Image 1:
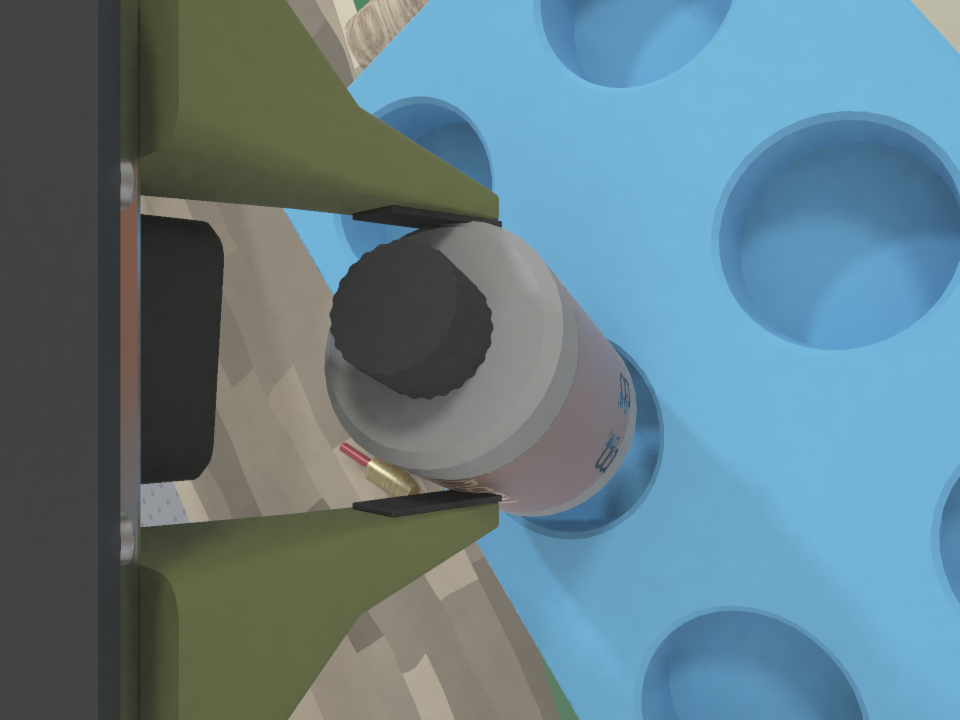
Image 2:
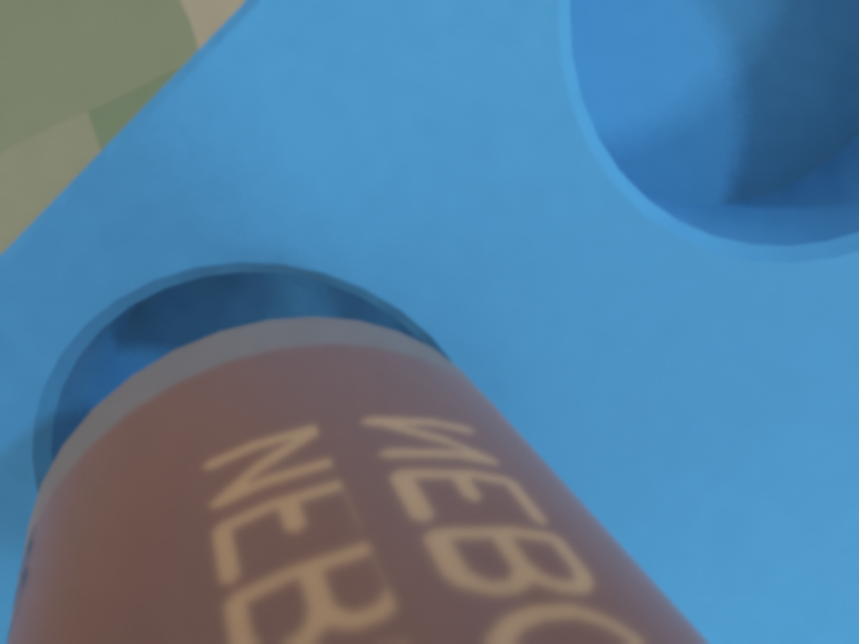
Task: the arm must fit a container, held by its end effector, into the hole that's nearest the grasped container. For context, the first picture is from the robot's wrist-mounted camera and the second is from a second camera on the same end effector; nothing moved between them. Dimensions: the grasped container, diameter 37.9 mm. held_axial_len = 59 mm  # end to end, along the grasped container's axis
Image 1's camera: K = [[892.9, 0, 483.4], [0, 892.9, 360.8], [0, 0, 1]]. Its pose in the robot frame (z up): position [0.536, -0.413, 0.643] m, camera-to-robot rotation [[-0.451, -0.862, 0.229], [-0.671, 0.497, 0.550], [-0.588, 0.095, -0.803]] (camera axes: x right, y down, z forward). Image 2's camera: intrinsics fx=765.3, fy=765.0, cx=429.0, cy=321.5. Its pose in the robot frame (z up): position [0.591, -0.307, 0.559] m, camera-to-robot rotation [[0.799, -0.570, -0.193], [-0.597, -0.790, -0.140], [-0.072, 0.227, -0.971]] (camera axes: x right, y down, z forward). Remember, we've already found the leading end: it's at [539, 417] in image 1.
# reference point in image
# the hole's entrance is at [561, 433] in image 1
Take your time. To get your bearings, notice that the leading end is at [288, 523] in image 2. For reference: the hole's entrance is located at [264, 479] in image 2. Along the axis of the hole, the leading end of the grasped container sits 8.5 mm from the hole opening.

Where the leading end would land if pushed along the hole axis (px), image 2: [301, 468]
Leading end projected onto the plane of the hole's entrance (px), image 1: [558, 415]
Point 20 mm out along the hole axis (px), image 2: [215, 636]
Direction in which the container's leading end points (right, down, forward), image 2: [-0.34, -0.37, 0.86]
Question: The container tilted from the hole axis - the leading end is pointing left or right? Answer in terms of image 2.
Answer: Left
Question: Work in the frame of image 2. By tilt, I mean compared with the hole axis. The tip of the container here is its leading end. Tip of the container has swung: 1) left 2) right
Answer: 1
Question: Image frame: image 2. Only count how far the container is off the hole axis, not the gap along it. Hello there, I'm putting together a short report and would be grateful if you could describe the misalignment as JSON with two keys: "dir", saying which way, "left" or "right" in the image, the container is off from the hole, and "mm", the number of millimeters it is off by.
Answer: {"dir": "right", "mm": 3}
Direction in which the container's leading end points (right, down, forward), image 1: [0.38, 0.30, 0.87]
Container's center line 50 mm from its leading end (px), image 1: [423, 329]
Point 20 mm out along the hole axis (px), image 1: [515, 441]
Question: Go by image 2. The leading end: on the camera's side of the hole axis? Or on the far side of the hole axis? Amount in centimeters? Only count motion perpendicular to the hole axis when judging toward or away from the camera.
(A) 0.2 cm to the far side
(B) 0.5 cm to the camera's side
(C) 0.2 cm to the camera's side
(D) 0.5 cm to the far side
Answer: C
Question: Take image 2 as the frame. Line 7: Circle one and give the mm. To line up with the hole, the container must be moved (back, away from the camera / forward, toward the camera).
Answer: Back, away from the camera, 2 mm
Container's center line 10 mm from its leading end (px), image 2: [314, 607]
